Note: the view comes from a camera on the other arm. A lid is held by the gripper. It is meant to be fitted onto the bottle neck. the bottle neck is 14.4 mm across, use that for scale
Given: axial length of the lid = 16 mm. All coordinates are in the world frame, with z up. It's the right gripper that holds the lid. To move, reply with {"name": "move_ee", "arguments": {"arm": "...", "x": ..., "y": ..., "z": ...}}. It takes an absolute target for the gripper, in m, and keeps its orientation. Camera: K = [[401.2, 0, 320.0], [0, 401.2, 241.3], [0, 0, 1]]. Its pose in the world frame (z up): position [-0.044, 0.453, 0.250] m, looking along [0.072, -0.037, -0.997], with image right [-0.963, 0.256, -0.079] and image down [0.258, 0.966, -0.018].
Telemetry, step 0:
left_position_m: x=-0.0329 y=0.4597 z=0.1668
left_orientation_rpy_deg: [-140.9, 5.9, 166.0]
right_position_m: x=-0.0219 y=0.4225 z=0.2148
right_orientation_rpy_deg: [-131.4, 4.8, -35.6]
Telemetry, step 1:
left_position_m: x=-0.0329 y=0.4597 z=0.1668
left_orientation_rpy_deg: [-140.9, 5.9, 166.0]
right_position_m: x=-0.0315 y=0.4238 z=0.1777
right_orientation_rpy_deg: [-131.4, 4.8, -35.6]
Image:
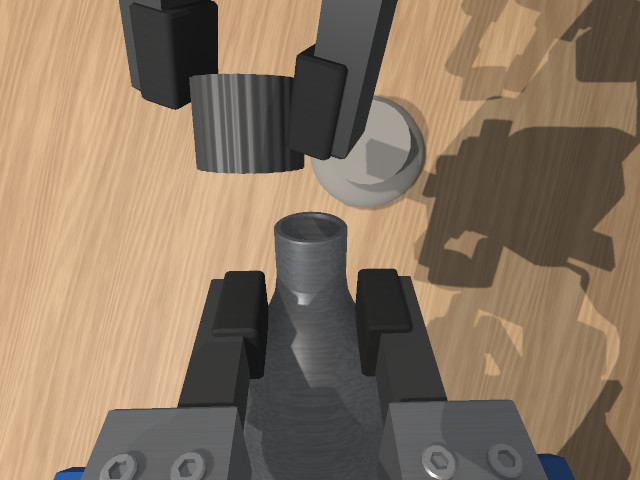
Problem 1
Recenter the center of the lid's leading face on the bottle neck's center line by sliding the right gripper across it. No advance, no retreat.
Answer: {"name": "move_ee", "arguments": {"arm": "right", "x": -0.0421, "y": 0.4287, "z": 0.1804}}
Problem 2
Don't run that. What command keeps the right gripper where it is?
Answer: {"name": "move_ee", "arguments": {"arm": "right", "x": -0.0315, "y": 0.4238, "z": 0.1777}}
